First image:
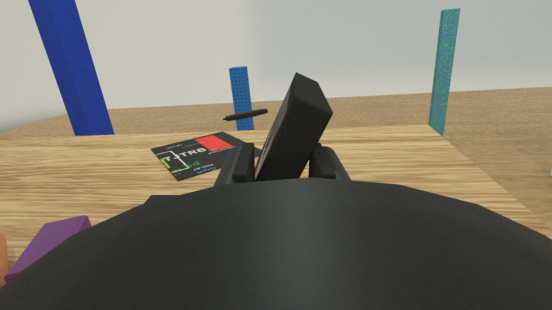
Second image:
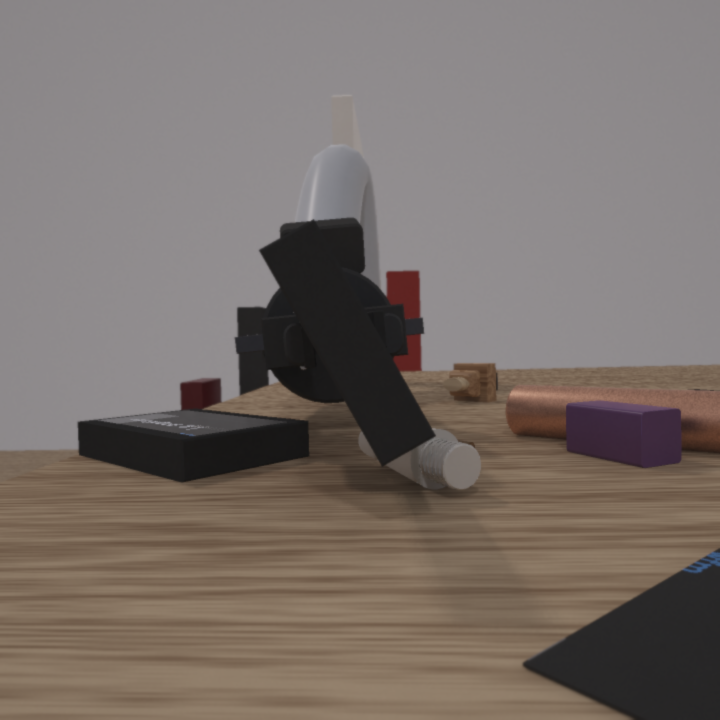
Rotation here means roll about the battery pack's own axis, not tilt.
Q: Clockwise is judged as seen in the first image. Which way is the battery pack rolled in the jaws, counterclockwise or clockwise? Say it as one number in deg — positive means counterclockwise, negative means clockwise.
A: -23
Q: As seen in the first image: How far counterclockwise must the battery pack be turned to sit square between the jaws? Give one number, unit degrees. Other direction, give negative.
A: 23
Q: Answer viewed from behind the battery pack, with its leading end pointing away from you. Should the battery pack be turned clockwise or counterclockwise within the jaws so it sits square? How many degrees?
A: counterclockwise, 23°
